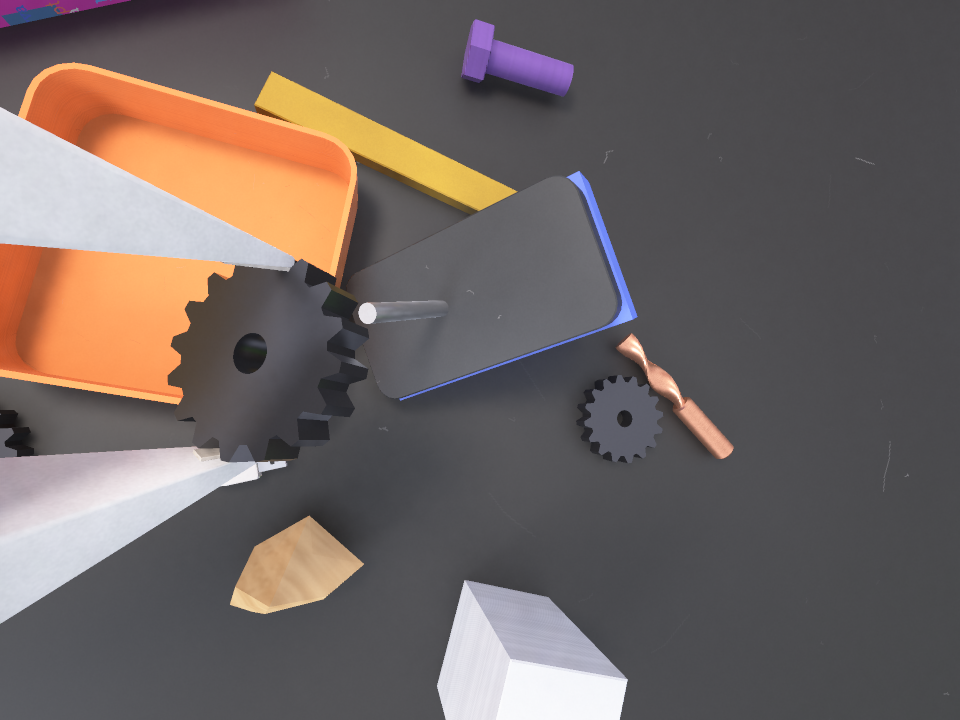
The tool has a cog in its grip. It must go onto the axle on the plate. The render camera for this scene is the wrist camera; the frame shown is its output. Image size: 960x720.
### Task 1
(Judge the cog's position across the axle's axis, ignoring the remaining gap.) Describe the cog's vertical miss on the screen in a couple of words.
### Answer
Too far down

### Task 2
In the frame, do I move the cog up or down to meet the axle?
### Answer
up

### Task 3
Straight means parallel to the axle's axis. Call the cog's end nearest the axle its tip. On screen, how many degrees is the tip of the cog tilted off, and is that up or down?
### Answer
16°, down

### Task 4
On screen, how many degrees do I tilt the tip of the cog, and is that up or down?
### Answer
16°, up

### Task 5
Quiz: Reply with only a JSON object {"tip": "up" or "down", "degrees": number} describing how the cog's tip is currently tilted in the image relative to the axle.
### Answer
{"tip": "down", "degrees": 16}

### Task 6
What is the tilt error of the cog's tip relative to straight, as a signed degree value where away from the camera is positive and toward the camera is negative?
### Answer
+5°

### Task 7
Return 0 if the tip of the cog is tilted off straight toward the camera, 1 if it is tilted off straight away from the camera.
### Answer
1

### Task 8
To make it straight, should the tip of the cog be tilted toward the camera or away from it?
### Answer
The tip should be tilted 5° toward the camera.

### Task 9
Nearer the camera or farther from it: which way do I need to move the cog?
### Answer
Farther from it.
